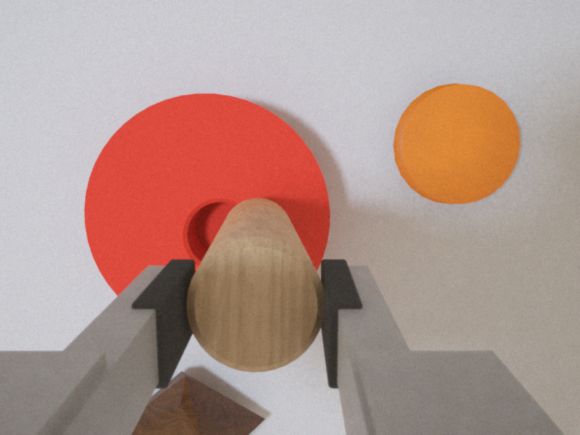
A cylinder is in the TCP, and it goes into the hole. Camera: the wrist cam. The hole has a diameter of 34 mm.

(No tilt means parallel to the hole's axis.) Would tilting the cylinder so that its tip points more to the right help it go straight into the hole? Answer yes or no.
yes

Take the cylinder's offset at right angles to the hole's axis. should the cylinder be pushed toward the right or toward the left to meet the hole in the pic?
toward the left

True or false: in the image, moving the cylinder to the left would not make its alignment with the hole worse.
True

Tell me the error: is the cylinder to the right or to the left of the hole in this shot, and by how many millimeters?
To the right, 19.2 millimeters

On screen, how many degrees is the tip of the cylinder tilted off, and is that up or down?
2°, down

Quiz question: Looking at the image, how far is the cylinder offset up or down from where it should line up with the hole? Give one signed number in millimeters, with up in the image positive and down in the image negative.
+5.4 mm

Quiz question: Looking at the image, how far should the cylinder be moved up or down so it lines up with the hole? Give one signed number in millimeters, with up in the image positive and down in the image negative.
-5.4 mm

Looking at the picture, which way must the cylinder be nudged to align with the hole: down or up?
Down
